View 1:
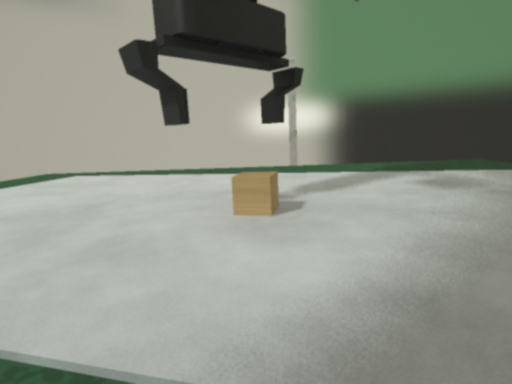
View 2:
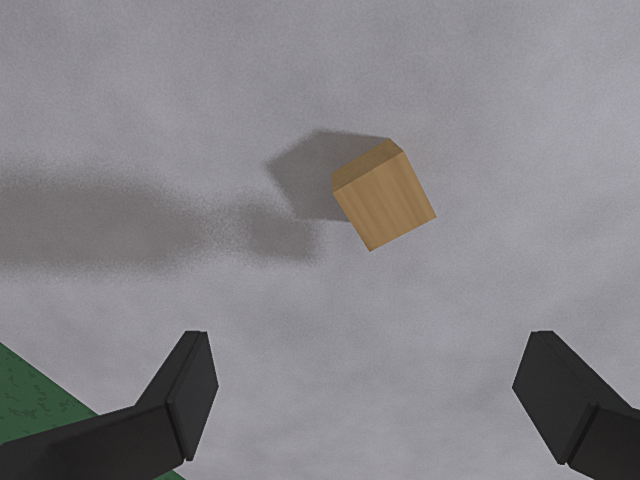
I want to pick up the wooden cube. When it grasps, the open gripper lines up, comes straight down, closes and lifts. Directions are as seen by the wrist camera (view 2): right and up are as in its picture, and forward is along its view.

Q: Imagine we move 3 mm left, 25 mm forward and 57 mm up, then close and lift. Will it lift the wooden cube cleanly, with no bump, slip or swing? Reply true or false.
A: true

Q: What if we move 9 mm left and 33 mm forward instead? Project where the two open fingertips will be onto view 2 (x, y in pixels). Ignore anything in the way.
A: (218, 327) and (440, 327)

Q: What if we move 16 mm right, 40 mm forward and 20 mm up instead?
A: (288, 271) and (499, 270)

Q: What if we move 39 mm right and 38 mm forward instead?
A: (345, 323) and (559, 323)

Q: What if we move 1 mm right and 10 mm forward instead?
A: (228, 347) and (504, 348)

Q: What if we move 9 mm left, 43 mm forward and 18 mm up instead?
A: (227, 275) and (432, 274)

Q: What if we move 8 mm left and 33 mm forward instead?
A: (221, 327) and (442, 327)
